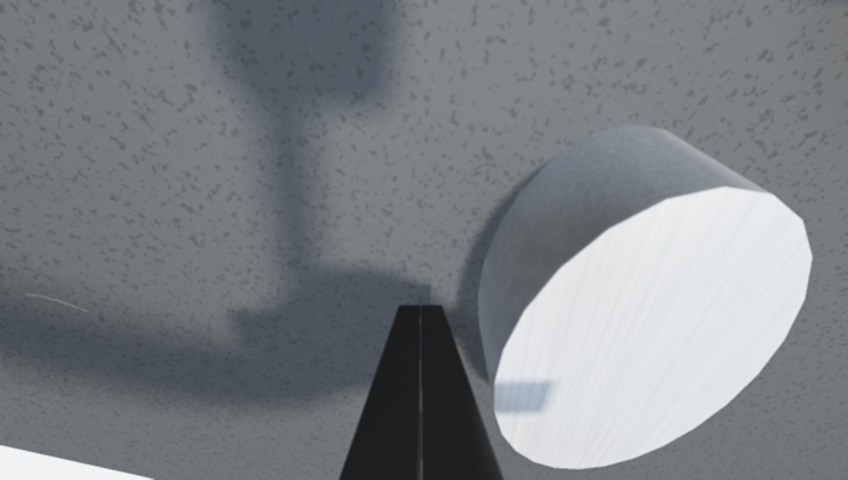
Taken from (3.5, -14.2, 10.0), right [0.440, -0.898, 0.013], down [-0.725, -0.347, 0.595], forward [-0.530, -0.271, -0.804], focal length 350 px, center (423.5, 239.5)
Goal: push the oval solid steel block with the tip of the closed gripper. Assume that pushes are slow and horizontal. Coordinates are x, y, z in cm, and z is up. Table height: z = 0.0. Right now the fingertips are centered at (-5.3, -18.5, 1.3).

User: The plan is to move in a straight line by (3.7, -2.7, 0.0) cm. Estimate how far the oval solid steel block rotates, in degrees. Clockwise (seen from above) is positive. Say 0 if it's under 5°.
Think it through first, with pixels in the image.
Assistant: The push goes from (420, 313) to (544, 268).
In the image, it goes mostly right.
The center of mass is at (599, 330). Projected to the push's height, it's at (592, 316).
The push's line passes above the center of mass.
Pushing right, above the center of mass, turns it clockwise.
Answer: 22

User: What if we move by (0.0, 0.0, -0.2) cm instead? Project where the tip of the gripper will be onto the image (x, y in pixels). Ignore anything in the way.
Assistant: (420, 309)

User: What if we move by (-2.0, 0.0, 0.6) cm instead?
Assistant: (398, 356)

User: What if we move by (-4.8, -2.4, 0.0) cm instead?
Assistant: (423, 393)

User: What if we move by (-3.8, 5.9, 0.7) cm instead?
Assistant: (228, 347)

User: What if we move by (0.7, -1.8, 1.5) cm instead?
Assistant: (478, 351)
